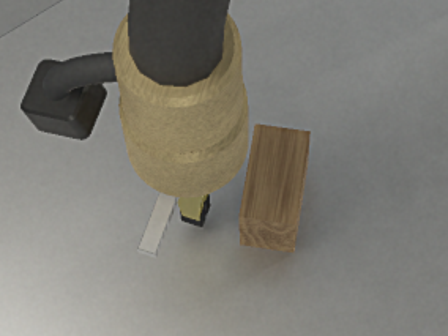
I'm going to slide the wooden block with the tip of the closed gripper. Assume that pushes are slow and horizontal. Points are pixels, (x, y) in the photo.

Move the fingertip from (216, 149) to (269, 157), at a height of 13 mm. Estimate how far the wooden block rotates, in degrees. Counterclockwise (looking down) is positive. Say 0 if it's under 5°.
-24
